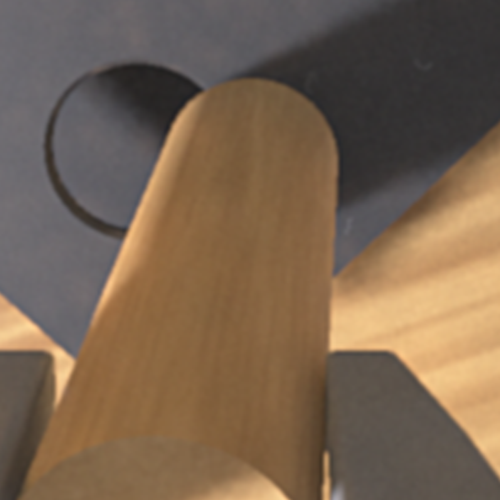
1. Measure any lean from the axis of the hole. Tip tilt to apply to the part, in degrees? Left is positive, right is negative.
+2°

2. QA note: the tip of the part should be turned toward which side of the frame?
Left

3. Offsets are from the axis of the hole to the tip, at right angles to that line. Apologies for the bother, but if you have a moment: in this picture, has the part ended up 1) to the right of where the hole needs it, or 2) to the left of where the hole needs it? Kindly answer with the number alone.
1
